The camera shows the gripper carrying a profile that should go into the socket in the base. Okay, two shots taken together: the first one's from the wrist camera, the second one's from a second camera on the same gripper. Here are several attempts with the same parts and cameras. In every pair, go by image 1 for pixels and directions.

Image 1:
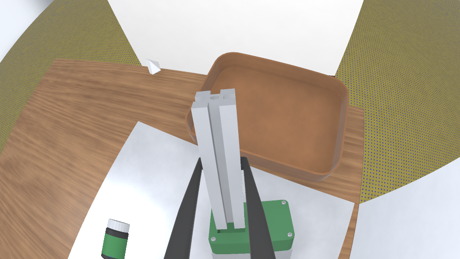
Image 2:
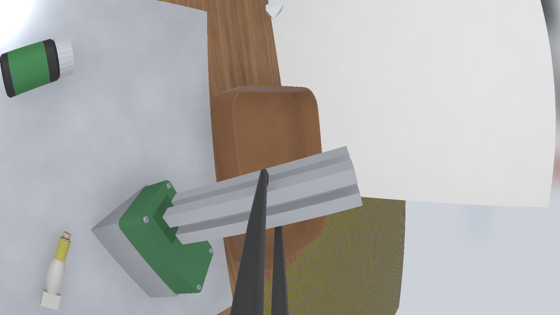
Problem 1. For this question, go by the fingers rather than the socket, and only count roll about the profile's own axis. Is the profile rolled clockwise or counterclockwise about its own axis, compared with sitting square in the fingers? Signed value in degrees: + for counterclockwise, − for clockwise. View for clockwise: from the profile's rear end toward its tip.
0

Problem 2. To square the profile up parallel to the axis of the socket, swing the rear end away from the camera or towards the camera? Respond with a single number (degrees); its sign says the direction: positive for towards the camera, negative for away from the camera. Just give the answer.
0

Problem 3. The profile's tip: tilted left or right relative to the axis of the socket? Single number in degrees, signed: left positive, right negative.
0

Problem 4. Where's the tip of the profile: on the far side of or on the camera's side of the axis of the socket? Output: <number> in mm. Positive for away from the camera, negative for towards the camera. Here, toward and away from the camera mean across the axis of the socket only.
-2

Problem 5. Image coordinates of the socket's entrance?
(231, 221)

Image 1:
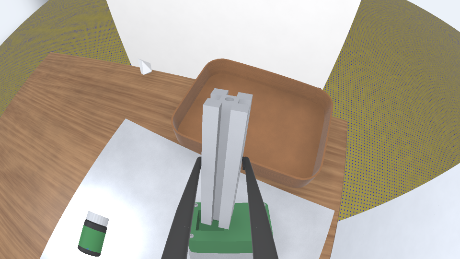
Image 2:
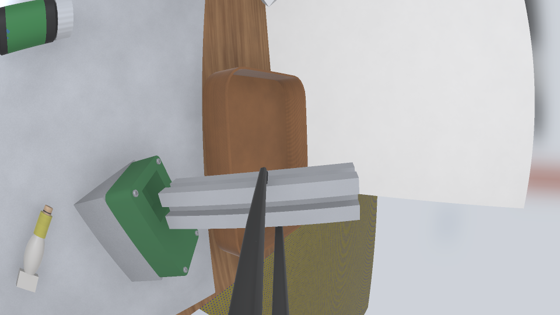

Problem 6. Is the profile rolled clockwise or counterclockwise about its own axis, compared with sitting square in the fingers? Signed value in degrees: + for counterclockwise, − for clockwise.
-12

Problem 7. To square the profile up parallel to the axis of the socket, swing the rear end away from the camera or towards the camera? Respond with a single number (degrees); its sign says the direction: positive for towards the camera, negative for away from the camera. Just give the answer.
-6

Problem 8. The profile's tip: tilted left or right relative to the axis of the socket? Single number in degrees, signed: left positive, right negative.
4

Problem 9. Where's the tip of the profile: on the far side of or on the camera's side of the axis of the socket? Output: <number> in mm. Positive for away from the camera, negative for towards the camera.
-1

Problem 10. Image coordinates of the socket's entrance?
(210, 220)

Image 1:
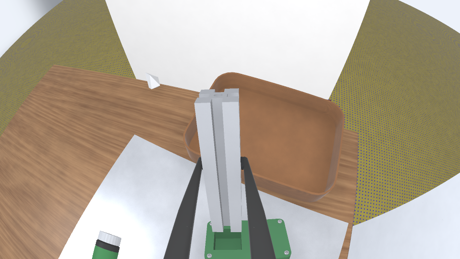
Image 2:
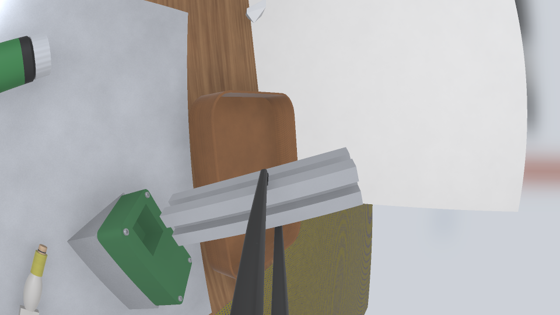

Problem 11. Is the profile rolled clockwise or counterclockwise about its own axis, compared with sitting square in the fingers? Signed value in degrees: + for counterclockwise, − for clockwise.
-3

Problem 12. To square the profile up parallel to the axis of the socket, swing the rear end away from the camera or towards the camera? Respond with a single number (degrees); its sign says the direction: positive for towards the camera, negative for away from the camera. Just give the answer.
-2

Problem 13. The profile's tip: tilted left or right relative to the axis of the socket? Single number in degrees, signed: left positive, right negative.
-2

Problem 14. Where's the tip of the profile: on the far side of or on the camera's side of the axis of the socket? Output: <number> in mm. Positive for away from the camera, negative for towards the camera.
7

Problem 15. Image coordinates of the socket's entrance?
(227, 238)
